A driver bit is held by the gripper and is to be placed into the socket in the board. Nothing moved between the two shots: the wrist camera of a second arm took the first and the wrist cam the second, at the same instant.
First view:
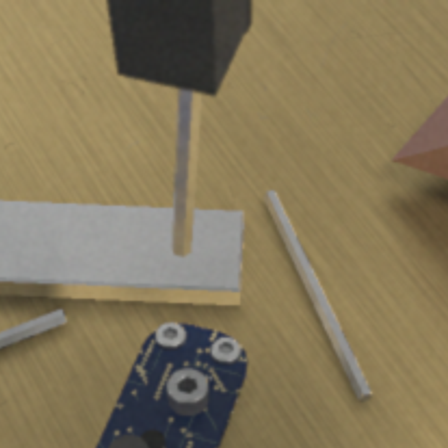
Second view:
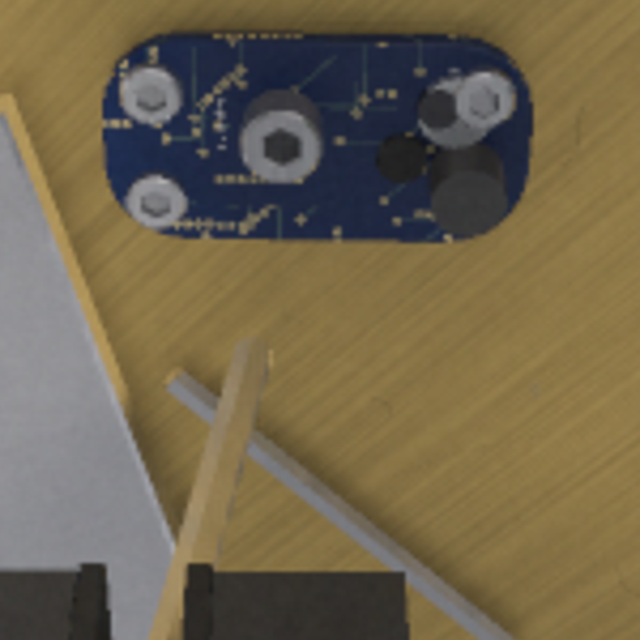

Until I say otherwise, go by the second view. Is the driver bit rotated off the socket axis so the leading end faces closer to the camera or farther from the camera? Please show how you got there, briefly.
If it were straight, the driver bit would be seen about 35° from end-on
It's seen about 33° from end-on
Its tail end leans 35 - 33 = 2° closer to the camera, so its leading end points farther from the camera
=> Farther
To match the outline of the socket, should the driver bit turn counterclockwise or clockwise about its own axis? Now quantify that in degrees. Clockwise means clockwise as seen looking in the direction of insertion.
Can't tell exactly from this view: somewhere between 8° clockwise and 23° counterclockwise. A closer look or another angle would help.
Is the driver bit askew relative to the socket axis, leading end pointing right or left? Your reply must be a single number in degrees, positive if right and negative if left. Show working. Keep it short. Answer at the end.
Leading end at [254, 350]
30 mm back along its center line: [193, 567]
If it were straight, that would be at [236, 587]
The difference has a component of 44.4 px left
At about 13.85 px/mm, that's 44.4 / 13.85 = 3.2 mm
Its tail end leans asin(3.2 / 30) = 6° that way, so its leading end points right
=> 6
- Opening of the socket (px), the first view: [187, 384]
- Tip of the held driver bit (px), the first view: [181, 250]
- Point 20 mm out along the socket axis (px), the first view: [183, 319]
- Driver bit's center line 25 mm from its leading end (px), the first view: [188, 109]
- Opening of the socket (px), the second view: [280, 149]
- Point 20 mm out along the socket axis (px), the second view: [274, 252]
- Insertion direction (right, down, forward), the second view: [0.04, -0.59, 0.80]
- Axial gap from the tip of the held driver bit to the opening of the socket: 36.0 mm
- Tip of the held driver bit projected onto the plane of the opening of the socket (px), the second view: [269, 149]
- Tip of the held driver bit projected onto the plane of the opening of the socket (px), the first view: [189, 379]
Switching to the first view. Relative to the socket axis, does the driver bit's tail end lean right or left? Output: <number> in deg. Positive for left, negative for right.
-5
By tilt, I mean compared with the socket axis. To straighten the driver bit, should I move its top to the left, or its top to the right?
Top to the left
